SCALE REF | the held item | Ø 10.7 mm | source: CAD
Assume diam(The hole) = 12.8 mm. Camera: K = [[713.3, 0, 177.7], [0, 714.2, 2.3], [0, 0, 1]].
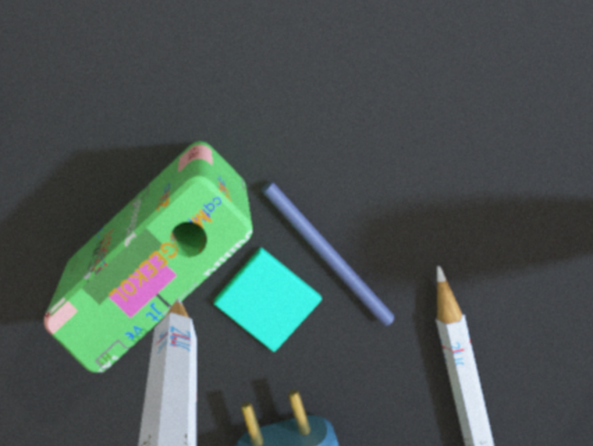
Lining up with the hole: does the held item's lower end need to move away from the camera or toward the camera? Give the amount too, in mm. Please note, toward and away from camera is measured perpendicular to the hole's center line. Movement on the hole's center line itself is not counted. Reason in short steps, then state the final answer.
Leading end at x=177, y=300, hole at x=188, y=239
Gap along the axis ≈ 43.2 mm
Pushed straight in, it lands at x=183, y=234
Its miss has a component of 4.5 px toward the camera
Scale that way ≈ 2.85 px/mm
Offset = 4.5 / 2.85 = 1.6 mm
So: 1.6 mm away
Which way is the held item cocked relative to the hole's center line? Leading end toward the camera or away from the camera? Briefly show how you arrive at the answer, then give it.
If it were straight, the held item would be seen about 28° from end-on
It's seen about 22° from end-on
Its back end leans 28 - 22 = 6° toward the camera, so its leading end points away from the camera
So: away
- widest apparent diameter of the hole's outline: 38 px
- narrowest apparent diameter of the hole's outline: 36 px
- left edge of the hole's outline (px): x=169, y=237
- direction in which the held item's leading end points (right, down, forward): [0.03, 0.02, 1.00]
